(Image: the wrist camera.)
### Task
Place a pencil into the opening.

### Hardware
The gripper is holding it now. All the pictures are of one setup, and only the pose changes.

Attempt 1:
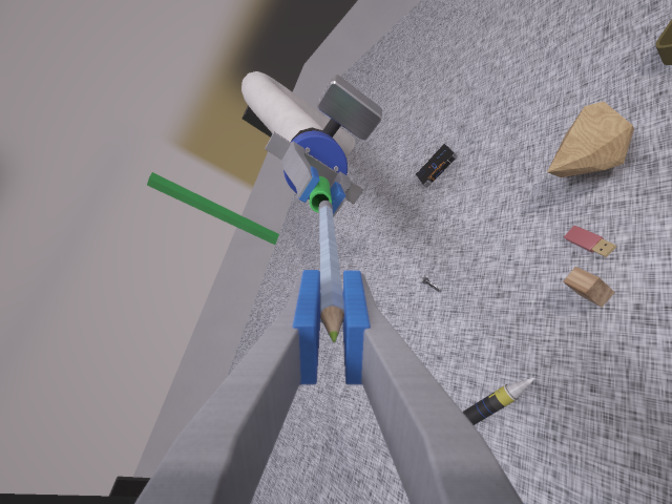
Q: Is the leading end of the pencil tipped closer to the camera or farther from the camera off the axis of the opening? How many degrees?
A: 0 degrees
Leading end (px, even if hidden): (325, 206)

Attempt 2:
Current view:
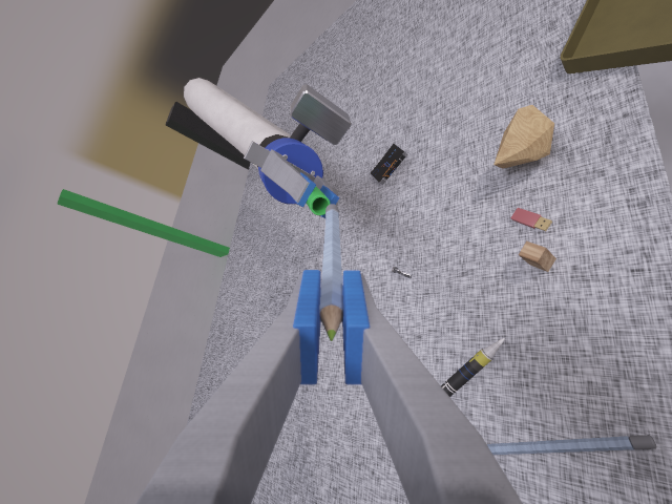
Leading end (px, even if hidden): (332, 210)
